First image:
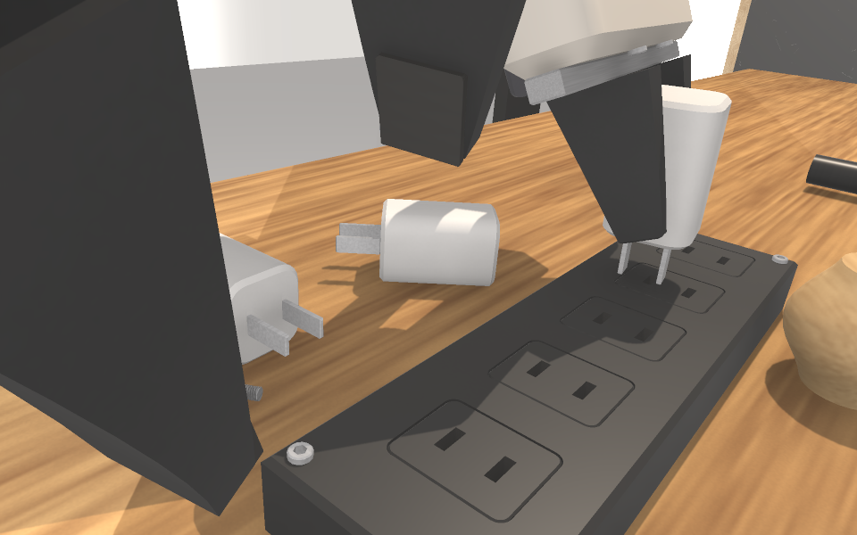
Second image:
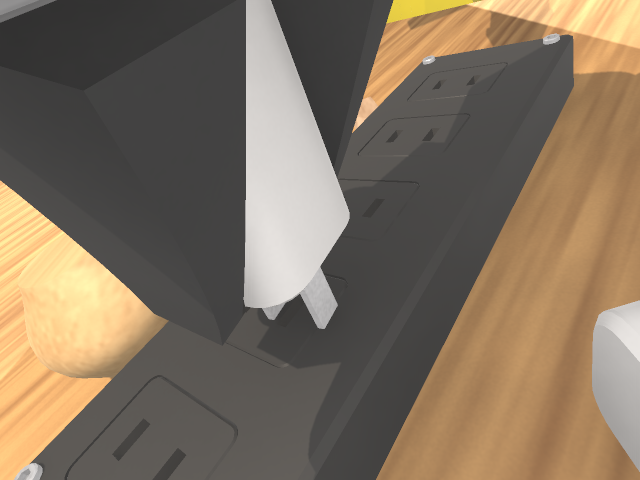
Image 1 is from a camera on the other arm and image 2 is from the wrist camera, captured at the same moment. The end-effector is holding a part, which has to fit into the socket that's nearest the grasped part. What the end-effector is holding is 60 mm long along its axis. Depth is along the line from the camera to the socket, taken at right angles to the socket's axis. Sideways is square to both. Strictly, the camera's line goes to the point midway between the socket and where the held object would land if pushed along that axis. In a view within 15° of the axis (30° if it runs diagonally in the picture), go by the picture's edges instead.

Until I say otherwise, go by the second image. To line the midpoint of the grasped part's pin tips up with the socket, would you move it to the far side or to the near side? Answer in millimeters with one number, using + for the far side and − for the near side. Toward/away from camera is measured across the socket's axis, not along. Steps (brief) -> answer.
The second image: tip at (303, 313), socket at (271, 305)
The first image: tip at (640, 276), socket at (669, 286)
Let g be the gap along the axis, d the offset away from the second image's camera, and s the offset to the right in the second image
s ≈ 4.8 mm
In the second image it looks -5.1 mm out along the axis: 0.78 g + 0.63 d - 0.02 s = -5.1
In the first image it looks 1.2 mm out along the axis: 0.91 g - 0.27 d - 0.3 s = 1.2
Solving: g = 0.4 mm, d = -8.4 mm
Final answer: +8.4

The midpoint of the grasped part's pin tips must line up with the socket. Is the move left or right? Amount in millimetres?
left, 4.8 mm

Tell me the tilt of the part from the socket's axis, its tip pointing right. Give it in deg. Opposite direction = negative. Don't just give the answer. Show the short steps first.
Tip at (303, 313)
20 mm back along its center line: (263, 240)
If it were straight, that would be at (260, 242)
The difference has a component of 3.8 px right
At about 5.54 px/mm, that's 3.8 / 5.54 = 0.7 mm
Its top leans asin(0.7 / 20) = 2° that way, so its tip points left
Final answer: -2

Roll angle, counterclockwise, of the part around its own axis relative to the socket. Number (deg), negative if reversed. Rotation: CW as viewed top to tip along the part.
+9
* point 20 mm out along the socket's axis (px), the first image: (683, 229)
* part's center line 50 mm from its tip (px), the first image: (672, 127)
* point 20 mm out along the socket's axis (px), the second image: (227, 238)
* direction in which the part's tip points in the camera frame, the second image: [0.34, 0.77, 0.55]
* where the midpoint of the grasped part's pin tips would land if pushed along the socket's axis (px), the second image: (303, 314)
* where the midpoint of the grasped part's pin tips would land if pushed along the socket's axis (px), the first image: (640, 276)

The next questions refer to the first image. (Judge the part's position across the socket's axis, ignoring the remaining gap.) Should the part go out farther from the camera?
No

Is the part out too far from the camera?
Yes

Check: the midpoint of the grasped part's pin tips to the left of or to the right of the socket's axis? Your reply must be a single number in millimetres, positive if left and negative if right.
+9.4
